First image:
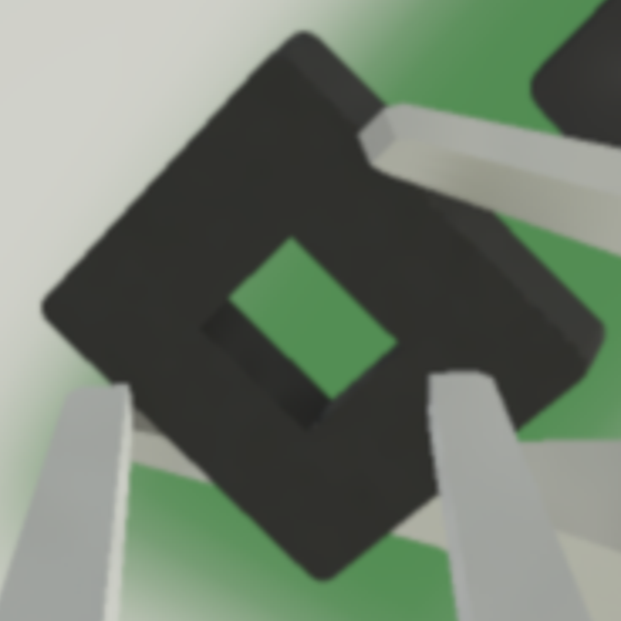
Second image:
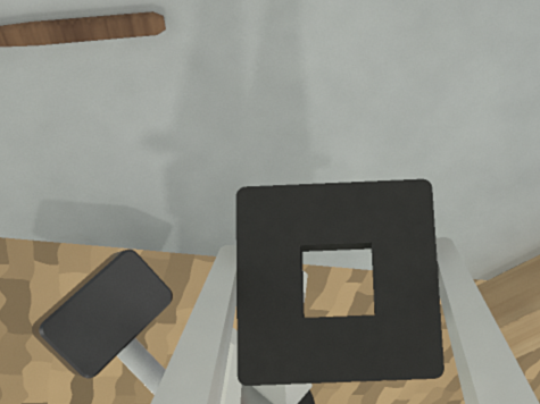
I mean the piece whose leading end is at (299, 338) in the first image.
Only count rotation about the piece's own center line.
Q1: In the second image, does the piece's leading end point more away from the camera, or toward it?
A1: away
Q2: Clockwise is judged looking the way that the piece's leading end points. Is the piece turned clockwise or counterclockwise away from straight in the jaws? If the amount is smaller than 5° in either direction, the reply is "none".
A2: none
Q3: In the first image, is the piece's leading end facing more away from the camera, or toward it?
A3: toward
